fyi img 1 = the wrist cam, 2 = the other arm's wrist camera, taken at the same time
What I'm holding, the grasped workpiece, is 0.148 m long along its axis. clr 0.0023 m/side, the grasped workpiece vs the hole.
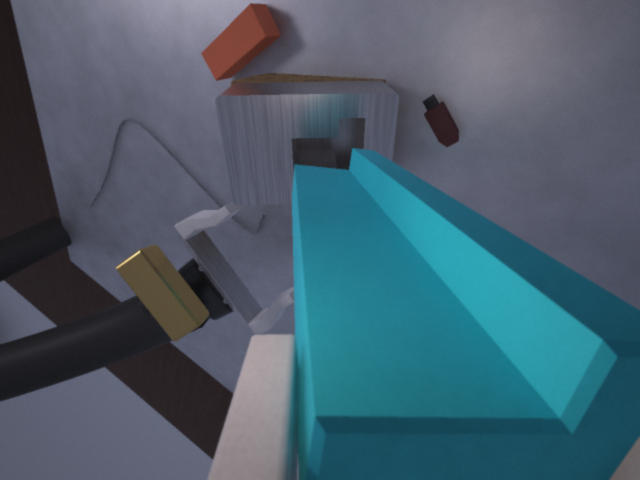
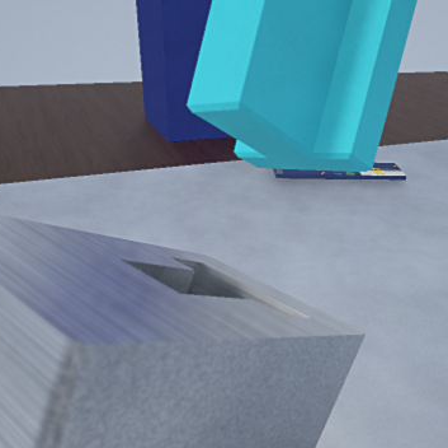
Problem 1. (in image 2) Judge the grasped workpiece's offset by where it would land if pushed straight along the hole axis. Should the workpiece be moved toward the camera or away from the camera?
away from the camera
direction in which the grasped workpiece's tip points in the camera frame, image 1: [-0.08, -0.39, 0.92]
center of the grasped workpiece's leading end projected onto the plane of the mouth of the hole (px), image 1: [328, 158]
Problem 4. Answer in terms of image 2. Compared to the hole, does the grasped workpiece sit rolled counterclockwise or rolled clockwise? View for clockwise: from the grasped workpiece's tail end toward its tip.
clockwise
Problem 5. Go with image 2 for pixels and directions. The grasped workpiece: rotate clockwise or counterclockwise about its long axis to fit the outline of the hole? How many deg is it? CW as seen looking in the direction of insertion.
counterclockwise, 8°
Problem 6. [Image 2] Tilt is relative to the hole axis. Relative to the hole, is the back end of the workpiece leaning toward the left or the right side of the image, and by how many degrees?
Toward the left side, 6 degrees
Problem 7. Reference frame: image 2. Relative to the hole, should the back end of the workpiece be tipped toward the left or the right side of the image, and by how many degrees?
Toward the right side, 6 degrees
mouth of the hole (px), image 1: [327, 155]
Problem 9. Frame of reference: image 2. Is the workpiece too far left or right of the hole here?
right
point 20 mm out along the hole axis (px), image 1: [329, 167]
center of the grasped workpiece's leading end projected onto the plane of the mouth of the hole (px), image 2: [214, 286]
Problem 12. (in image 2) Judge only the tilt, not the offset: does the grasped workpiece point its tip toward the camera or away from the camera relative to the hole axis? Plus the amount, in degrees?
toward, 10°
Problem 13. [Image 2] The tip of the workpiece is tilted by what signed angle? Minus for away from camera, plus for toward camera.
+10°
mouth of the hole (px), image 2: [207, 282]
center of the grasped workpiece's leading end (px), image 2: [265, 143]
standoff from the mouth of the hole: 38.5 mm
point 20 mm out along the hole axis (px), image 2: [233, 211]
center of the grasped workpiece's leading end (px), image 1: [330, 184]
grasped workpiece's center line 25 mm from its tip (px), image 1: [336, 196]
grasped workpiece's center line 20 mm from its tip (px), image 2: [286, 64]
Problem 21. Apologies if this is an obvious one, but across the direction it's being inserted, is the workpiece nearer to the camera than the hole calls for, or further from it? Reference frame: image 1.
further
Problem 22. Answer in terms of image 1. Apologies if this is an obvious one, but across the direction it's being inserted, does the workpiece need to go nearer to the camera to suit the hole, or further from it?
nearer
